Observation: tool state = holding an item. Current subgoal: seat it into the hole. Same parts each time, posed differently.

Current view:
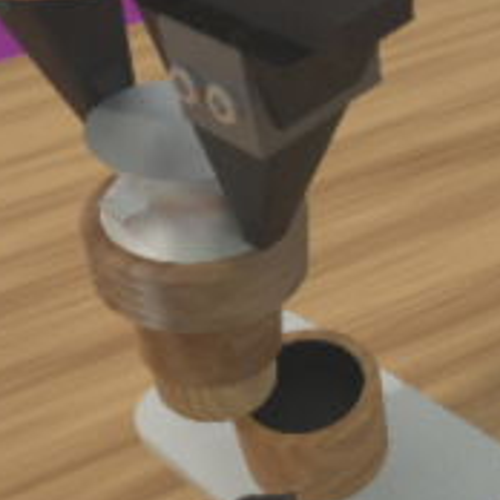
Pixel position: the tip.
(217, 380)

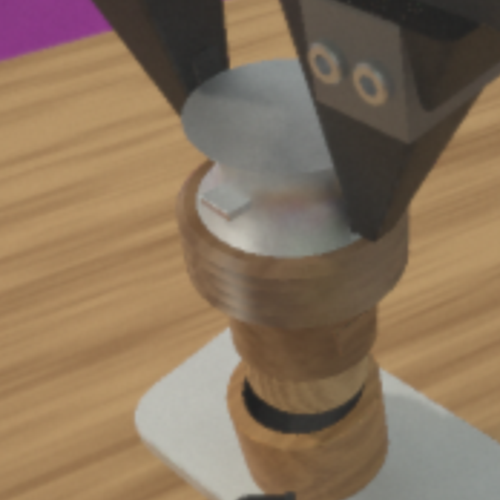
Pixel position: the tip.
(309, 368)

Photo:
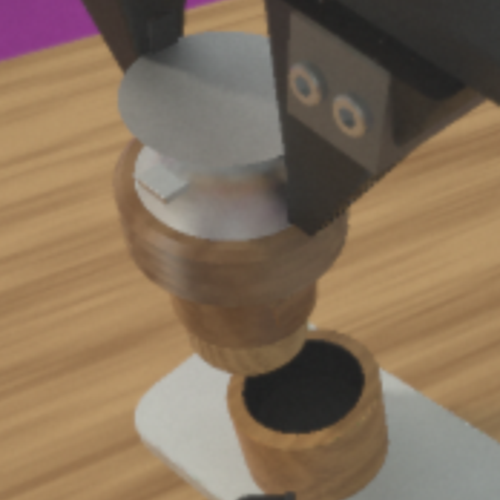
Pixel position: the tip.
(249, 328)

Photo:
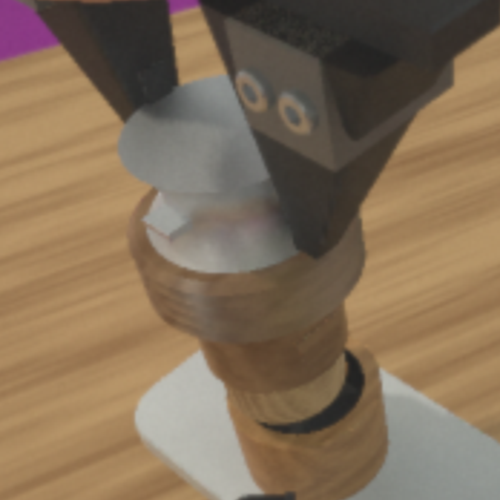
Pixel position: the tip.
(286, 377)

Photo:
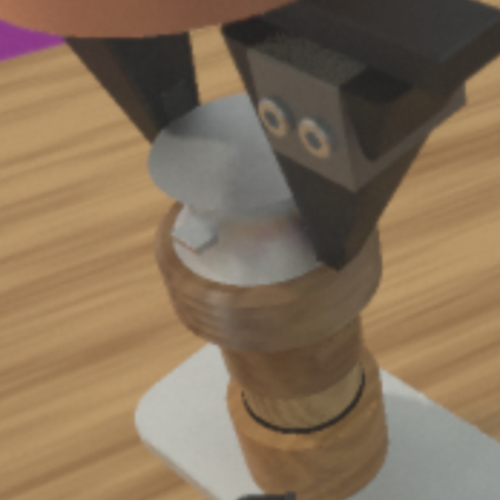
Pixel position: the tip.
(303, 383)

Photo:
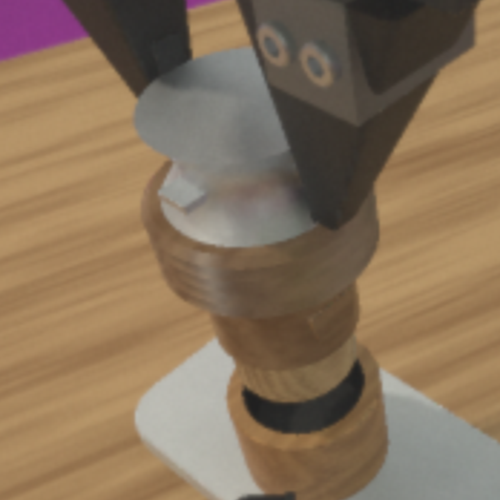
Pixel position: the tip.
(297, 356)

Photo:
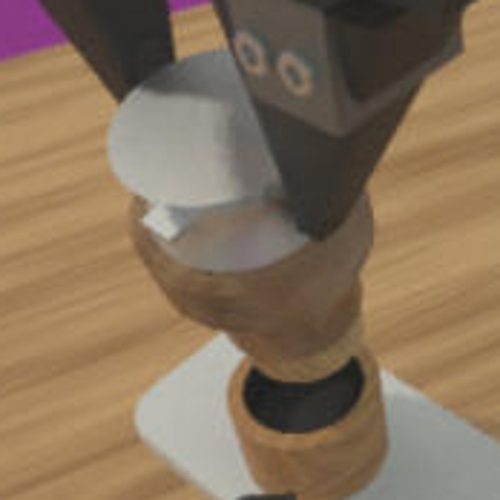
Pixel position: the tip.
(305, 332)
